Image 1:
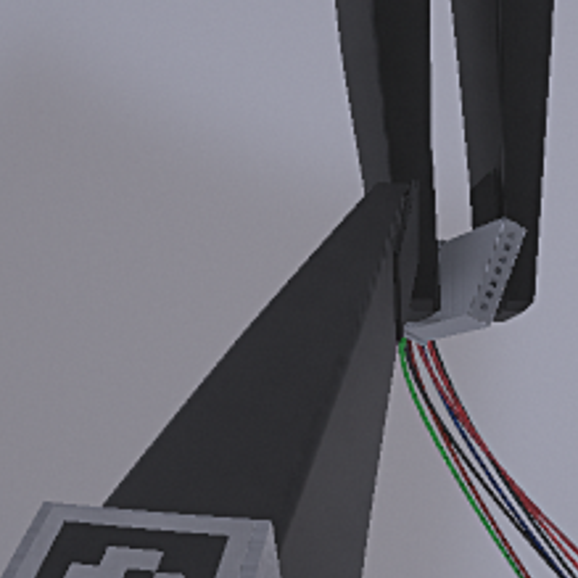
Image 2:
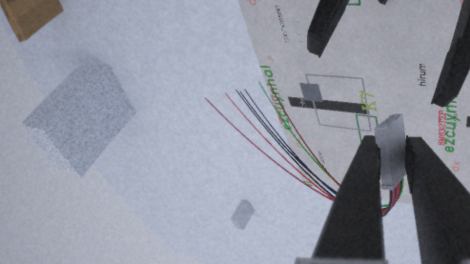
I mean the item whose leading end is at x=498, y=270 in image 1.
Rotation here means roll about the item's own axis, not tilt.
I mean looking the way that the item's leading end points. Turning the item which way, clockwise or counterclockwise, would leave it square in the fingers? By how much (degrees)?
Clockwise, 26°

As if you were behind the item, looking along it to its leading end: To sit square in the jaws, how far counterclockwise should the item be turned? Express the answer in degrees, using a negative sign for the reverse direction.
-26

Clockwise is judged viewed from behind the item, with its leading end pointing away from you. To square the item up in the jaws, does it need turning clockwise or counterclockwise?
Clockwise
